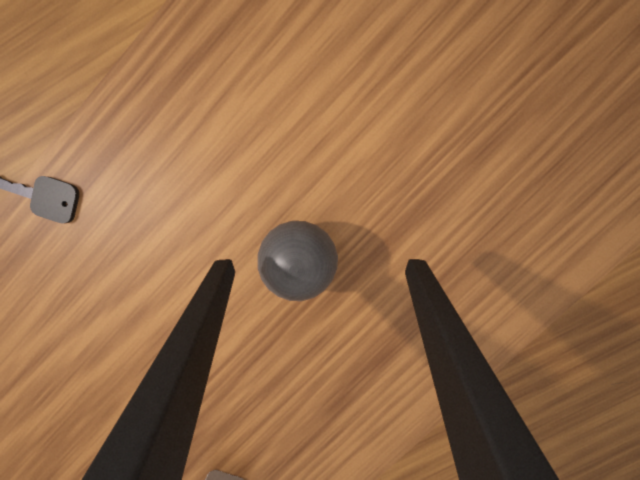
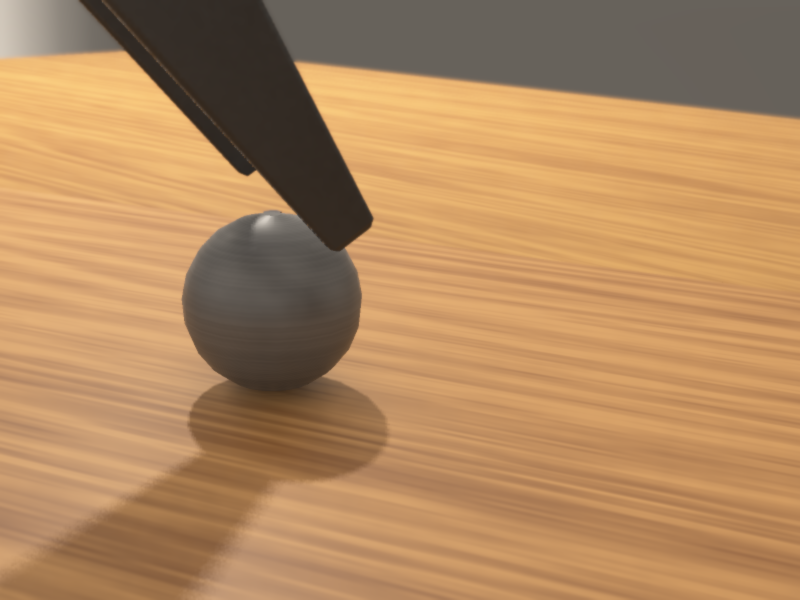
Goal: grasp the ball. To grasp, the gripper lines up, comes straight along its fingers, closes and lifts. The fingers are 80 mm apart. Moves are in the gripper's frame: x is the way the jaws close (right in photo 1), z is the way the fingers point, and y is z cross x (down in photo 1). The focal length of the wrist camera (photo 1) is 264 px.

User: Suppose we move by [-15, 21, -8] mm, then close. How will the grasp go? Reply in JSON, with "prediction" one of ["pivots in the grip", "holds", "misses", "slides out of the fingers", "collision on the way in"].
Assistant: {"prediction": "misses"}

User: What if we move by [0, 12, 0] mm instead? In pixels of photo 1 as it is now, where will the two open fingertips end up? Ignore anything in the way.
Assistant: [238, 282] and [401, 281]

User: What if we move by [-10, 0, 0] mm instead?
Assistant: [211, 265] and [384, 265]

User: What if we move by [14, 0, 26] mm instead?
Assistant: [271, 229] and [420, 229]
